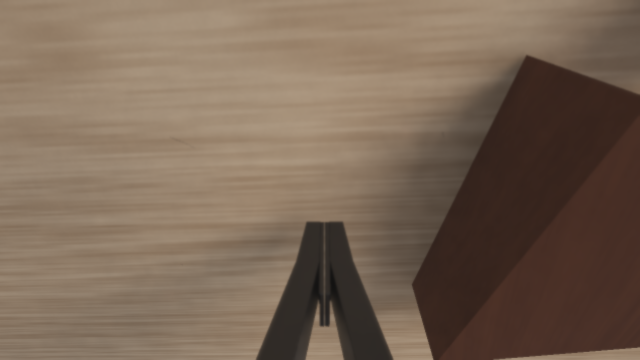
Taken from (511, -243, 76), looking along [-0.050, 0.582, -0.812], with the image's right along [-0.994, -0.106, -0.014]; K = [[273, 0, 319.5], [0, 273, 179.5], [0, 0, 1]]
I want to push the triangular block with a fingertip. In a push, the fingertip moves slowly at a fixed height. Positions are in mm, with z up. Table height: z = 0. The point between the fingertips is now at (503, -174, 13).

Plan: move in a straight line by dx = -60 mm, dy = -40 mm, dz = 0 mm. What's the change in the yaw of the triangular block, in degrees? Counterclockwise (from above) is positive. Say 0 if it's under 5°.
-29
